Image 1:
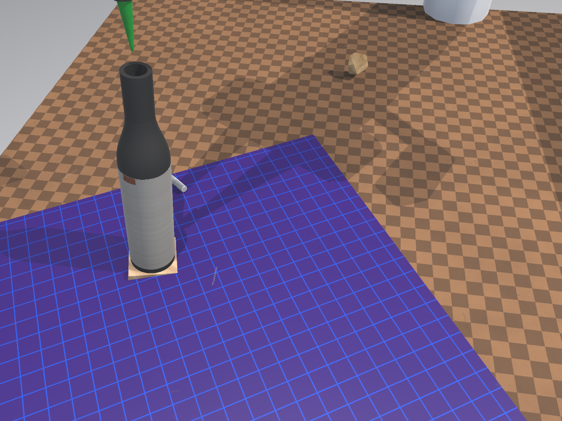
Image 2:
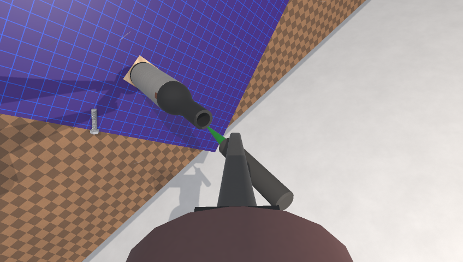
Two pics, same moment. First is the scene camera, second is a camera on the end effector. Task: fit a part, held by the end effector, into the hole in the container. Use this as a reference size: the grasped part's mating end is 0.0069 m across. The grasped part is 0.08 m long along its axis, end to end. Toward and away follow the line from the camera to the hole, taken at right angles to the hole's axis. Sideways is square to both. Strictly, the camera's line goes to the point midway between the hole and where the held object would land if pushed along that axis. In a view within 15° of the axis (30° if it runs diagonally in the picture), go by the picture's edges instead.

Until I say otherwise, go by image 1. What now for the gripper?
Tilt the part's back end 4° right and 5° to the near side, pivoting on its tip. Move the part 2 mm to the near side. Then slide it straight in.
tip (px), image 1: [132, 51]
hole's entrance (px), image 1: [135, 69]
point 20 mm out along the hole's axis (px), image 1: [132, 29]
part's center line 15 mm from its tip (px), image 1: [127, 18]
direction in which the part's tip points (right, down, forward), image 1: [-0.03, 0.75, 0.67]
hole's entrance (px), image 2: [203, 119]
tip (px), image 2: [207, 127]
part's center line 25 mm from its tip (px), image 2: [226, 145]
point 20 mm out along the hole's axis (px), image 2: [217, 130]
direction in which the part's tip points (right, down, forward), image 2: [-0.54, -0.48, 0.70]
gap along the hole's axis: 8 mm
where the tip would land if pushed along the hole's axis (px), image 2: [202, 122]
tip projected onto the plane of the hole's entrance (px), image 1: [134, 67]
